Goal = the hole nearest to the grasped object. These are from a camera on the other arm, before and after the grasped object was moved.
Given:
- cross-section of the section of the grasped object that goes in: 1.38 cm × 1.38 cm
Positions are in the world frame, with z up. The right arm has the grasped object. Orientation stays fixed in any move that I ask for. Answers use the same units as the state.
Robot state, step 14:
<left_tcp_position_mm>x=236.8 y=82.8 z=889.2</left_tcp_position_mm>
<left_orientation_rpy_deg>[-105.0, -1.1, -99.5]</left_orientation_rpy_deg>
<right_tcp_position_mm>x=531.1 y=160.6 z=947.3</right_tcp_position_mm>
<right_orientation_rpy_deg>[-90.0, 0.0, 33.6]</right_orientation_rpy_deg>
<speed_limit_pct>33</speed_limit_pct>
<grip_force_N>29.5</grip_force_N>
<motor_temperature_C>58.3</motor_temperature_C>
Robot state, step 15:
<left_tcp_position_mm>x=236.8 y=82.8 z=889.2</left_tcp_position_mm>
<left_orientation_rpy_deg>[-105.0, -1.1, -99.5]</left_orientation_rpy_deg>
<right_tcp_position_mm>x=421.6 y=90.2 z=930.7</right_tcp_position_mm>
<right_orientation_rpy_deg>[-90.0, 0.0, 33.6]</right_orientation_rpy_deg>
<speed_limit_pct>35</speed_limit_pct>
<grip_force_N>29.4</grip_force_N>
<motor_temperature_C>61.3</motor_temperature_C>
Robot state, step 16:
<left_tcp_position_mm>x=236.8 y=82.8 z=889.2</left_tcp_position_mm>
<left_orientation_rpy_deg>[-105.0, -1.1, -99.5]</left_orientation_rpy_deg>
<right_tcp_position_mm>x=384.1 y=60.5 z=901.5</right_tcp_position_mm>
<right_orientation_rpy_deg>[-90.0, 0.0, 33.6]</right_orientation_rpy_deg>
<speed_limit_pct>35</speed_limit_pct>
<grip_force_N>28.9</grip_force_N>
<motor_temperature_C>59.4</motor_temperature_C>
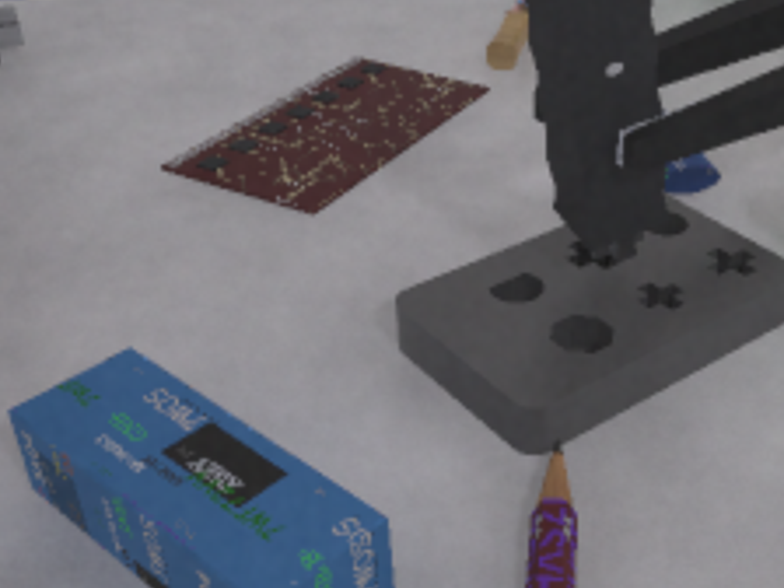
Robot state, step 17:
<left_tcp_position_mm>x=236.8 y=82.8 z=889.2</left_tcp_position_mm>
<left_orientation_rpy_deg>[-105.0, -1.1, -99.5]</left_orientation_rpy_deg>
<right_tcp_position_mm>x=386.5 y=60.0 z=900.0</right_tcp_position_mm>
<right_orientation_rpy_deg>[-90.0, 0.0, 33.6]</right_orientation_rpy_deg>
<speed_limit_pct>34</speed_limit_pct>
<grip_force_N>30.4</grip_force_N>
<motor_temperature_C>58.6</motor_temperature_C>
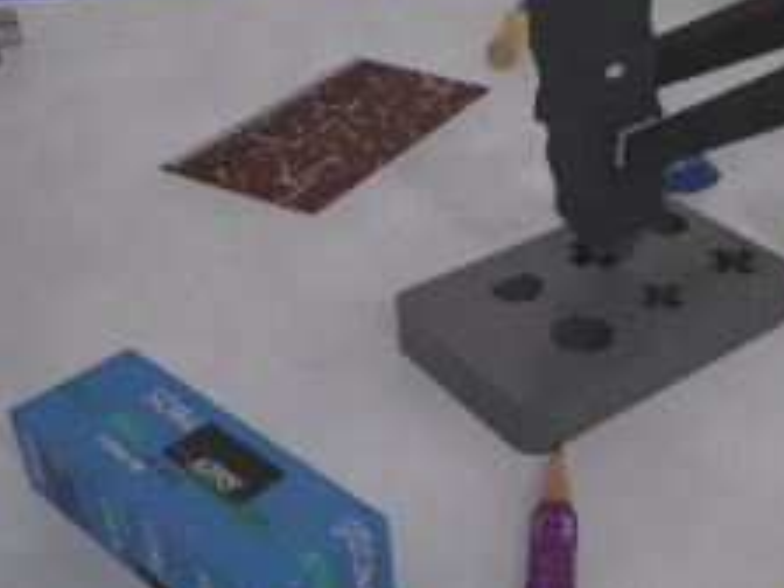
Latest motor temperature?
58.6 C
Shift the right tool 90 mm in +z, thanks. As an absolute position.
x=386.5 y=60.0 z=990.0
